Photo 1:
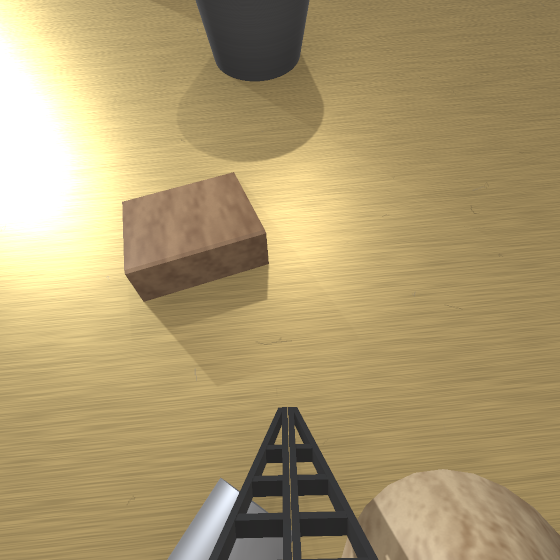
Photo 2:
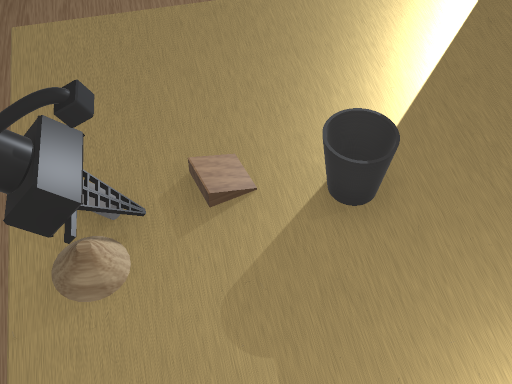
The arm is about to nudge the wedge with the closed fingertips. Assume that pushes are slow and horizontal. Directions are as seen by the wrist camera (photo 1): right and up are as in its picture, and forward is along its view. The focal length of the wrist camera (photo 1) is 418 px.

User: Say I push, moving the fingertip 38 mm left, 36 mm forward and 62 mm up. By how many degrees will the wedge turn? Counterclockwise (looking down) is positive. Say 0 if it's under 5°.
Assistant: 0

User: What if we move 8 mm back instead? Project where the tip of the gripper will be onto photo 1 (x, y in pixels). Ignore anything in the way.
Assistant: [288, 422]

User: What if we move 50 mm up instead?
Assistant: [287, 266]

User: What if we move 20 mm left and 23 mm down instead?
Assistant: [229, 480]
